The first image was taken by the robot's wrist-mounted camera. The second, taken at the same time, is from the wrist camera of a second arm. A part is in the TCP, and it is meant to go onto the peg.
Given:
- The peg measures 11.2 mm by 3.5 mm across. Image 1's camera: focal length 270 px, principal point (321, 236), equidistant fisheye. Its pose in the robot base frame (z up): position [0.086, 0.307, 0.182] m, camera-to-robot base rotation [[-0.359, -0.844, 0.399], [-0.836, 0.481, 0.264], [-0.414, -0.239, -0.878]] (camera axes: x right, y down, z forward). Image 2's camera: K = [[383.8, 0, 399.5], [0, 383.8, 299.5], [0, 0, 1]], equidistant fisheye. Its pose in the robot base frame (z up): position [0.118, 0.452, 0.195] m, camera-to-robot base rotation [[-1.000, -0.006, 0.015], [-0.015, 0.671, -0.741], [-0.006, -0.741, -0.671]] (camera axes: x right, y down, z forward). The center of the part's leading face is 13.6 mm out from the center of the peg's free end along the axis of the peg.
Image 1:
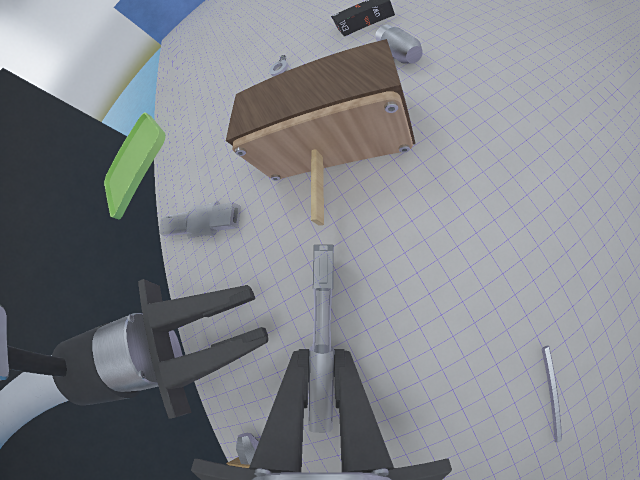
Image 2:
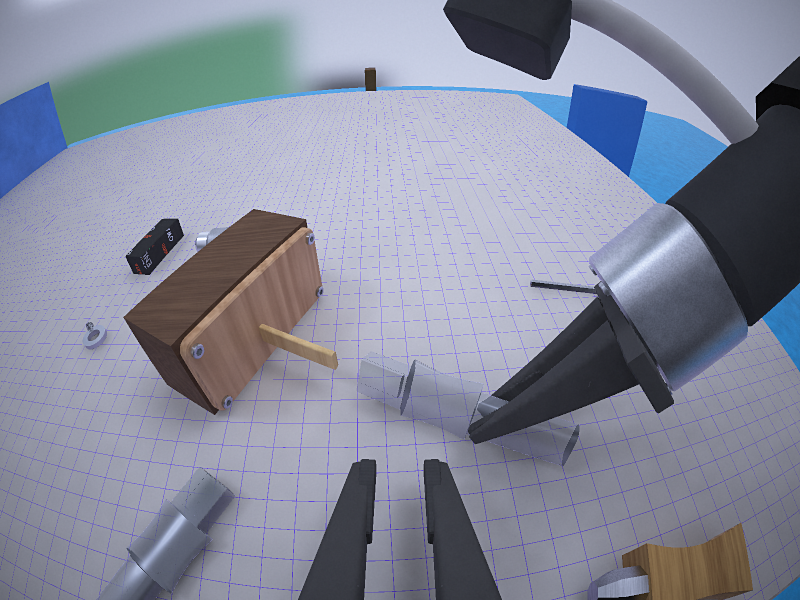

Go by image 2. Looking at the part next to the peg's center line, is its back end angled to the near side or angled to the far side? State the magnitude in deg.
1 degree to the near side
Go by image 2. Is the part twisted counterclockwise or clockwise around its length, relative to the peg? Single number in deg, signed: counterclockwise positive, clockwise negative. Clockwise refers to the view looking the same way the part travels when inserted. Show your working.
Across its leading end, its midline runs from (361, 387) to (366, 354)
Matched to the peg, that would run from (365, 382) to (362, 359)
So it's rolled about 24° clockwise
=> -24
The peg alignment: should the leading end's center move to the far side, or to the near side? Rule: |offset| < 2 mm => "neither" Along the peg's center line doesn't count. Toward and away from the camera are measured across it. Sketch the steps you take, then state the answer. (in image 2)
Image 2: leading end at (363, 371), peg at (335, 360)
Image 1: leading end at (323, 247), peg at (317, 222)
Let g be the gap along the axis, d the offset away from image 2's camera, and s the offset downward in image 2
s ≈ 0.0 mm
In image 2 it looks 13.9 mm out along the axis: 0.92 g + 0.4 d = 13.9
In image 1 it looks 3.0 mm across the axis (right is positive): 0.85 d - 0.53 s = 3.0
Solving: g = 13.6 mm, d = 3.5 mm
=> near side
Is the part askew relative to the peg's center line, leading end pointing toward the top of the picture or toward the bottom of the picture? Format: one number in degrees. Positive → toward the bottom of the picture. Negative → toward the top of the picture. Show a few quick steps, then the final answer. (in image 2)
Leading end at (363, 371)
50 mm back along its center line: (467, 410)
If it were straight, that would be at (468, 407)
The difference has a component of 3.9 px toward the bottom of the picture
At about 2.33 px/mm, that's 3.9 / 2.33 = 1.7 mm
Its back end leans asin(1.7 / 50) = 2° that way, so its leading end points toward the top of the picture
=> -2
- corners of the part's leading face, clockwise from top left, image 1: (313, 244), (333, 244), (332, 251), (314, 251)
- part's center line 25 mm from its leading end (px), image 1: (322, 295)
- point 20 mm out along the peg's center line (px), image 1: (317, 259)
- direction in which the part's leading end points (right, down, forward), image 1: [0.02, -0.97, 0.25]
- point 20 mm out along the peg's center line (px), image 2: (374, 375)
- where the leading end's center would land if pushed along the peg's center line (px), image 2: (338, 361)
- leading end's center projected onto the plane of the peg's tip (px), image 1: (323, 223)
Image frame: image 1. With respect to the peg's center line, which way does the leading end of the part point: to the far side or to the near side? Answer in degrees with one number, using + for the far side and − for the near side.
-1
